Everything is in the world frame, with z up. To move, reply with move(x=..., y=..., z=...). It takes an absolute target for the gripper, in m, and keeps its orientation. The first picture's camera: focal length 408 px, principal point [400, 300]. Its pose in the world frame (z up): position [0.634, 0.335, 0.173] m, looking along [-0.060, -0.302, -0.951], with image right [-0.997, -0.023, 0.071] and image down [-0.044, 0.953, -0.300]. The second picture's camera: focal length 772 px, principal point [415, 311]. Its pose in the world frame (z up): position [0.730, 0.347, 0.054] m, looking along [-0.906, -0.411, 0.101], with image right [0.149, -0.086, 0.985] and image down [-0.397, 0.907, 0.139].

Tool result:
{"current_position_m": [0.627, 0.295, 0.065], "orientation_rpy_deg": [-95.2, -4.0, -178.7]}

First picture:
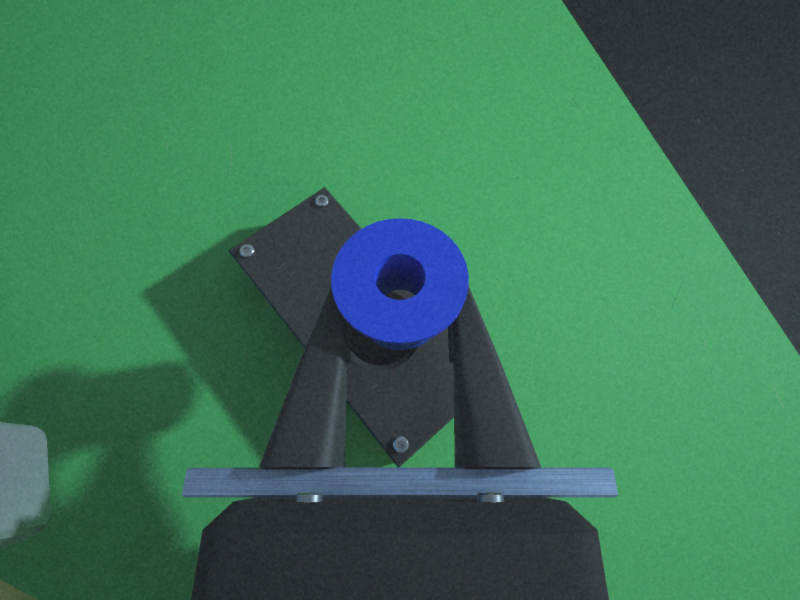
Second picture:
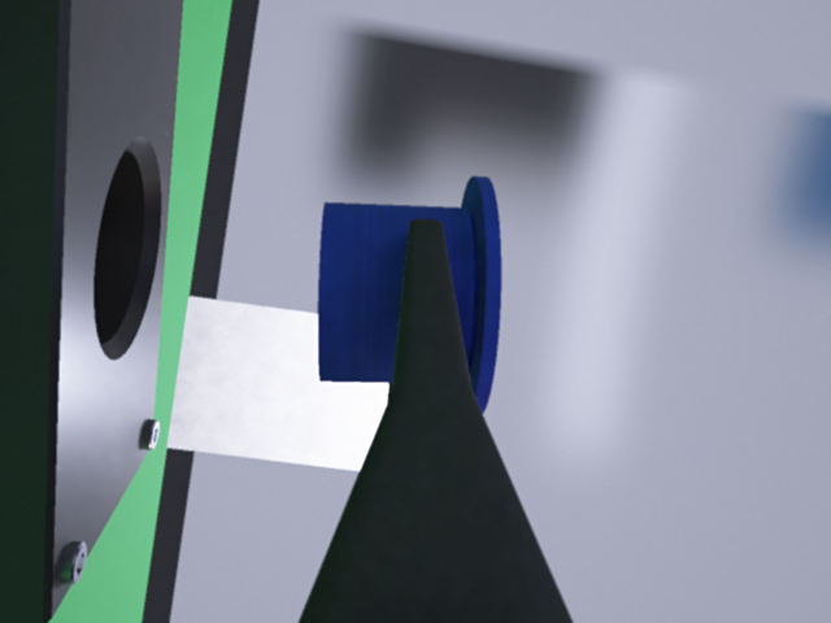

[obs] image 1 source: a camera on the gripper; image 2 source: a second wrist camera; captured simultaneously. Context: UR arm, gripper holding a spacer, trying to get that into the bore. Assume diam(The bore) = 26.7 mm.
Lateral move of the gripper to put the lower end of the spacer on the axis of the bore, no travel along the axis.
move(x=0.632, y=0.295, z=0.065)
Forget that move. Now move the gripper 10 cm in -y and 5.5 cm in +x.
move(x=0.682, y=0.195, z=0.065)
